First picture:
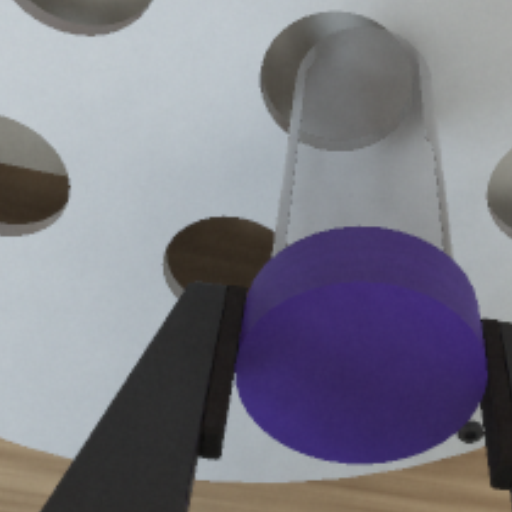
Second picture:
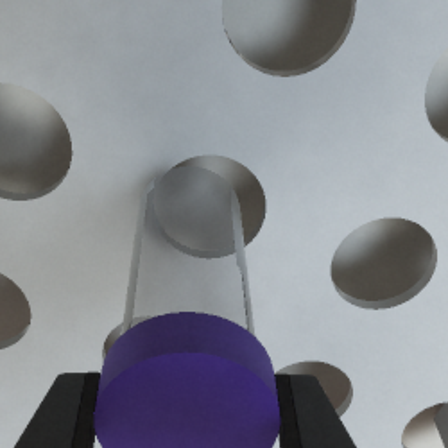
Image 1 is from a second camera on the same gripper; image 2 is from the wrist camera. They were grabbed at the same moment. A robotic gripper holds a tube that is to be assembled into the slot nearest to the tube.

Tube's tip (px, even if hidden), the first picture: (364, 89)
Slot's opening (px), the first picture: (337, 84)
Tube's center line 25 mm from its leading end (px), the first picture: (364, 156)
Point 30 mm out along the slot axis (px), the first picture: (332, 167)
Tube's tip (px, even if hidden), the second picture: (189, 212)
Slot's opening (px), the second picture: (209, 209)
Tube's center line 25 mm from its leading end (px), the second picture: (189, 262)
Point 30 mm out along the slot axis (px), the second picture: (212, 269)
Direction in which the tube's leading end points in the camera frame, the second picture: [-0.03, -0.61, 0.79]
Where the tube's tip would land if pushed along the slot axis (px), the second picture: (189, 210)
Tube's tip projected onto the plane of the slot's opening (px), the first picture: (364, 86)
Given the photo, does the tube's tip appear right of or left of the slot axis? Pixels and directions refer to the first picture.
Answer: Right
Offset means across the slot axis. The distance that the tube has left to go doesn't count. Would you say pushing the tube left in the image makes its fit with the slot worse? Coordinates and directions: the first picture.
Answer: No
